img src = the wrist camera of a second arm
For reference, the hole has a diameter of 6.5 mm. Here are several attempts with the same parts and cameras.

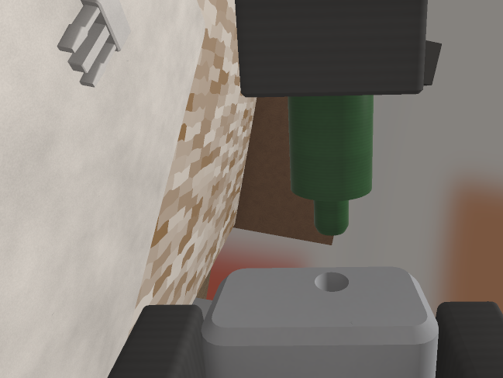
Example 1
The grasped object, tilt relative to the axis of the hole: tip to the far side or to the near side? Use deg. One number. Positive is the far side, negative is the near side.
0
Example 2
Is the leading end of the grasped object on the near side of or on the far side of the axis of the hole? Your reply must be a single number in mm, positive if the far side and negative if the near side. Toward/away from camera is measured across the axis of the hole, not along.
0.0
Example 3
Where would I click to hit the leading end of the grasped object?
(331, 229)
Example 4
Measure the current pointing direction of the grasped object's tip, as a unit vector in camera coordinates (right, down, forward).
[0.02, 0.97, 0.24]

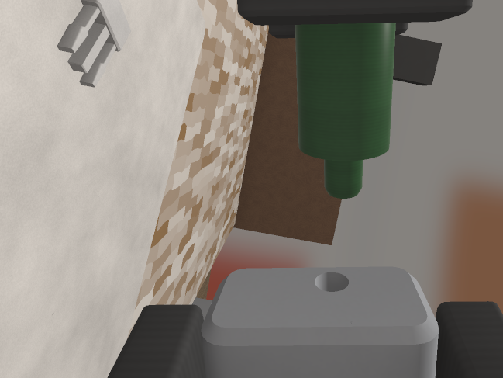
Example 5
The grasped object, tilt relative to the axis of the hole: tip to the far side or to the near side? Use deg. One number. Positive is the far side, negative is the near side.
6
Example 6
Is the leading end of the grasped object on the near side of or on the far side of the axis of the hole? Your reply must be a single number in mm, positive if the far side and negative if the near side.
-3.8
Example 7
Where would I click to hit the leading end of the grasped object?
(343, 191)
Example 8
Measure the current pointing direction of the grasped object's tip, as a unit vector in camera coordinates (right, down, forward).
[0.02, 0.94, 0.34]

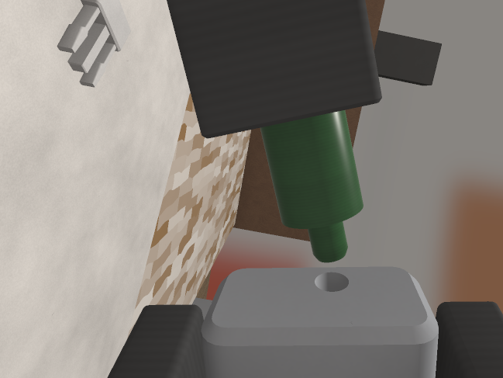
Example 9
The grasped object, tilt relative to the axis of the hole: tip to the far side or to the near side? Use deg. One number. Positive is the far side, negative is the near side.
-4
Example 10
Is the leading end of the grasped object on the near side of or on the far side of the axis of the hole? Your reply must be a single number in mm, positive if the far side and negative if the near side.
-3.4
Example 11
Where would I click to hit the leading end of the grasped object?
(331, 255)
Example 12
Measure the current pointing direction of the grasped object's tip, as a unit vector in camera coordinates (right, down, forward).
[0.21, 0.97, 0.16]

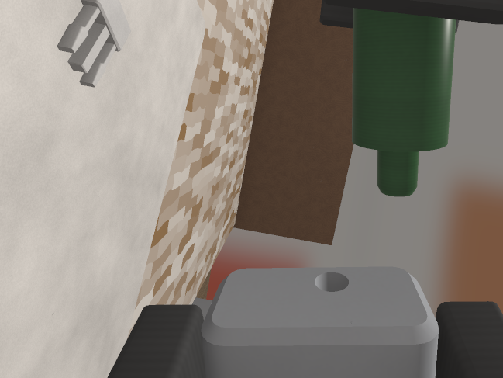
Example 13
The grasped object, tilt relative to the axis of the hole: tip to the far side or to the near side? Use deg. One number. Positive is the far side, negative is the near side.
0
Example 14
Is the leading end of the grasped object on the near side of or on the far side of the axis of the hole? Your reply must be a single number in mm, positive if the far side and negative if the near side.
-4.9
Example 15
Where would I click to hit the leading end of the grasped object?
(396, 191)
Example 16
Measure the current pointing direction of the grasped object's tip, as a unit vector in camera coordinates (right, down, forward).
[0.02, 0.97, 0.24]

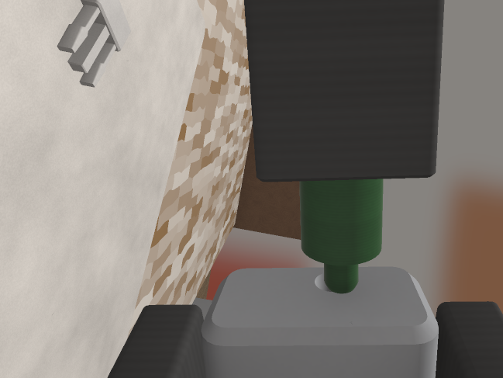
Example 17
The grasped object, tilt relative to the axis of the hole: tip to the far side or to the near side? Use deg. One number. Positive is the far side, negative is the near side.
0
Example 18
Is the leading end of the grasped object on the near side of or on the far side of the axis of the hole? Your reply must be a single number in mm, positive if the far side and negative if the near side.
-1.8
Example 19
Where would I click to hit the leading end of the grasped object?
(341, 285)
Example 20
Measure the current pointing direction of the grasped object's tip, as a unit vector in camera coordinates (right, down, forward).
[0.02, 0.97, 0.23]

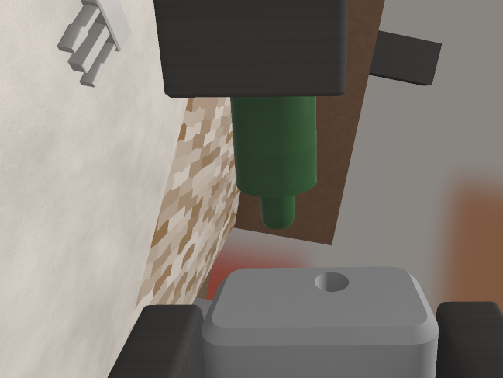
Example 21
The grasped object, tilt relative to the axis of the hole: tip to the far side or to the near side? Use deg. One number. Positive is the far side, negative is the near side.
3
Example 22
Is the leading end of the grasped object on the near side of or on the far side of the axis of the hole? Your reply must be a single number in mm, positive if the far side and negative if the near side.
1.6
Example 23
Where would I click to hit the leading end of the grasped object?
(278, 222)
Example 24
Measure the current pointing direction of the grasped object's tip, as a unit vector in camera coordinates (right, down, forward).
[0.01, 0.96, 0.29]

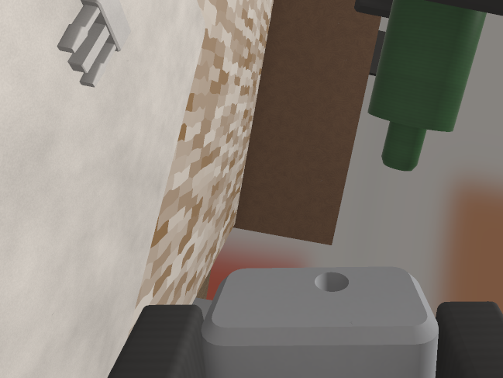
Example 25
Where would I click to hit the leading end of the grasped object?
(397, 166)
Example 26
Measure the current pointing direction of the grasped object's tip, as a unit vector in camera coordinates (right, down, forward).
[-0.18, 0.95, 0.25]
